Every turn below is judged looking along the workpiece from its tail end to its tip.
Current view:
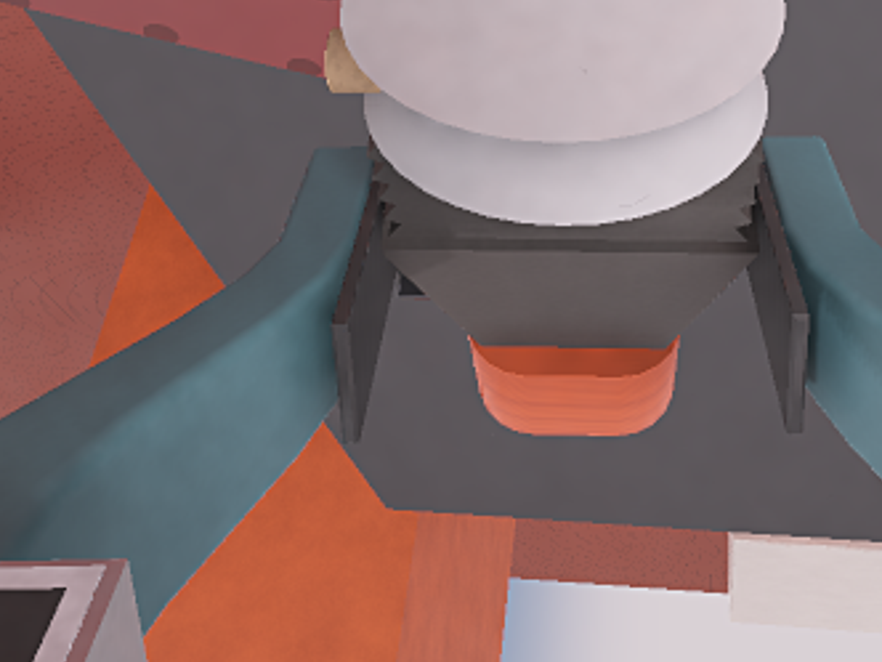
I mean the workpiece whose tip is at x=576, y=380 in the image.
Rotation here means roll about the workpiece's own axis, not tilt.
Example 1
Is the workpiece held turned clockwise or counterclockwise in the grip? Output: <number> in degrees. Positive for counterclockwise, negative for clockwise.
-2
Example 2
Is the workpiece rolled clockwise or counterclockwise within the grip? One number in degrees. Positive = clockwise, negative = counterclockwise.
+2
